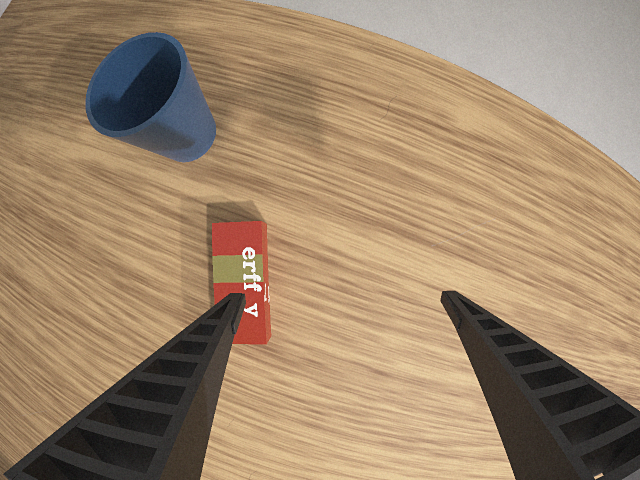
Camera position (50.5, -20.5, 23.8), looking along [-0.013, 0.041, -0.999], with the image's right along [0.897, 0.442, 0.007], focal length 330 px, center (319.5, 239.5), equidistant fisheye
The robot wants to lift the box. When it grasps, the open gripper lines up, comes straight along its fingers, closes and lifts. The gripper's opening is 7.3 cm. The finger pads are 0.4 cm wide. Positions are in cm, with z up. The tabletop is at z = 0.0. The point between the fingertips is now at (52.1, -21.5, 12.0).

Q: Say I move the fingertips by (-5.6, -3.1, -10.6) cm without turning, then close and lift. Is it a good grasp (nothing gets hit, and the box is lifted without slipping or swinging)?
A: Yes.

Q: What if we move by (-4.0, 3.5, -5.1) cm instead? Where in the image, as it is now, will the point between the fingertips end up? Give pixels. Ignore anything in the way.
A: (297, 189)

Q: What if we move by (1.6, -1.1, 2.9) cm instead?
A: (387, 367)
